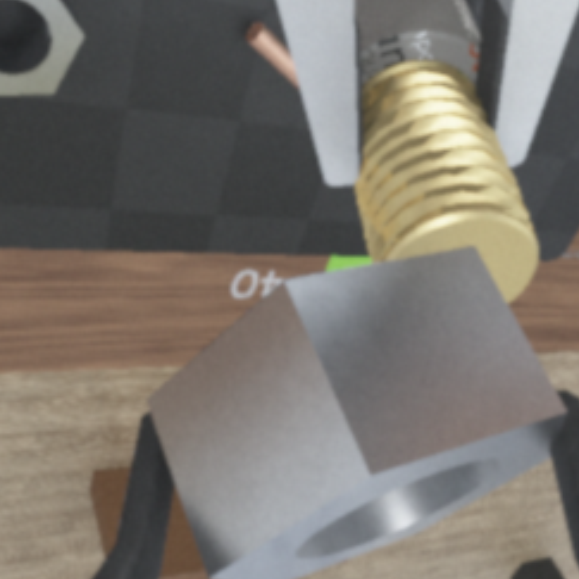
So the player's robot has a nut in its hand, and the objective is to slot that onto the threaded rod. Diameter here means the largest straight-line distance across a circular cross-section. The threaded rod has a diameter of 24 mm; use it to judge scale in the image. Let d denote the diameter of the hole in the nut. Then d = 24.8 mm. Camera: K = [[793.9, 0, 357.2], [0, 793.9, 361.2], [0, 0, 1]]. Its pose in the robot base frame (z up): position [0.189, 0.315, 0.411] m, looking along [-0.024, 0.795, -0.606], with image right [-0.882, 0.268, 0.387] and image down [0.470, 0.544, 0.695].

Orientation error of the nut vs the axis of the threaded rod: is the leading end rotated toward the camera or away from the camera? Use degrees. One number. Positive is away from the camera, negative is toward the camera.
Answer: -16
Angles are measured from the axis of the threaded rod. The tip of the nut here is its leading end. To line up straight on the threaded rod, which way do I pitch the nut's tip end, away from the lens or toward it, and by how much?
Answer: Away from the lens, 16°
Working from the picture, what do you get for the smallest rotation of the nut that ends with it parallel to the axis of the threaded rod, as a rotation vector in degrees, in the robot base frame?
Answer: [16, 11, -4]
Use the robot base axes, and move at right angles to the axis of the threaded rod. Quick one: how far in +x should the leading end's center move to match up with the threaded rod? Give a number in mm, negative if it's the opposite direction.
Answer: -17.1
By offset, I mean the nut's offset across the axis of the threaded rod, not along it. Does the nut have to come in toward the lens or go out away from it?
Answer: out
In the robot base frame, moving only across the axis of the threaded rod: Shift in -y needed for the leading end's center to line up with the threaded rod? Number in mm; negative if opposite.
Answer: -12.5
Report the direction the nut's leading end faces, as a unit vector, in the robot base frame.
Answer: [-0.06, -0.29, -0.95]
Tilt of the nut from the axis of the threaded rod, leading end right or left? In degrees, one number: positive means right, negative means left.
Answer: -12
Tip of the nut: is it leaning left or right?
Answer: Left.
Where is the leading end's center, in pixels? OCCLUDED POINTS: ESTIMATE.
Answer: [329, 354]
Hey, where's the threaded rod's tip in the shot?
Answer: [459, 276]
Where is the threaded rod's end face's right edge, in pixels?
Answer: [535, 258]
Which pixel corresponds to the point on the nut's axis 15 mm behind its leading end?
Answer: [380, 467]
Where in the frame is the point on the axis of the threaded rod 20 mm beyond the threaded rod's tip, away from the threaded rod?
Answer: [495, 392]
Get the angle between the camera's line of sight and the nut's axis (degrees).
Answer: 68°
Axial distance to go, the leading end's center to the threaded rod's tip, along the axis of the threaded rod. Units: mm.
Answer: 16.5 mm
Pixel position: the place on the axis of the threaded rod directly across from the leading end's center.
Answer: [488, 369]
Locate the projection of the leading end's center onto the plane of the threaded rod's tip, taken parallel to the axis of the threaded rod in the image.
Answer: [313, 255]
